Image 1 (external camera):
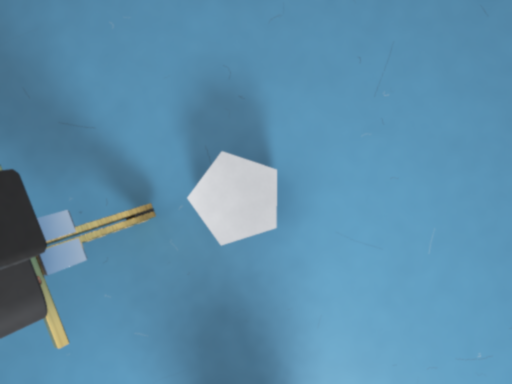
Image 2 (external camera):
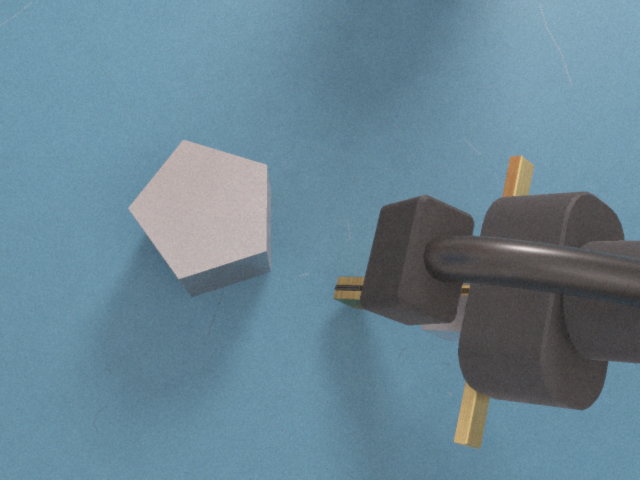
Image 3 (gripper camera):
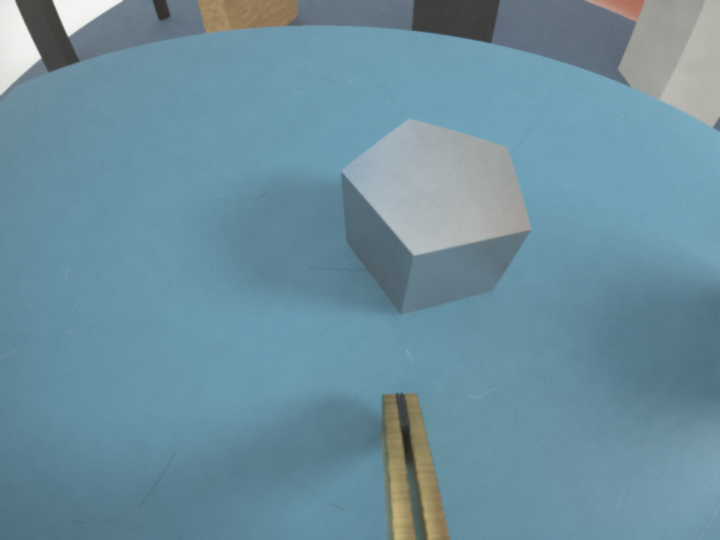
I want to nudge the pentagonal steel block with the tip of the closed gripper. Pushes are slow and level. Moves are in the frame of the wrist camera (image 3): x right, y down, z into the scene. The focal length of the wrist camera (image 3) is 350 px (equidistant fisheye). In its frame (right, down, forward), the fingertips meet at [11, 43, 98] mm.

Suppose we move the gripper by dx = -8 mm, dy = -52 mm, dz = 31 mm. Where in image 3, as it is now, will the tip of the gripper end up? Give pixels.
[369, 245]

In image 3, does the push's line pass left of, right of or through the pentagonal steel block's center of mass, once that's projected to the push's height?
Left of it

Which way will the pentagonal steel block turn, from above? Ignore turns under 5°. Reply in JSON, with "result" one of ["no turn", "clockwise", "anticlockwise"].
{"result": "clockwise"}

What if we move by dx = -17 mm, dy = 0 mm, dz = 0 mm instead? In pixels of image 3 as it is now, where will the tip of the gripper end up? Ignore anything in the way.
[340, 414]
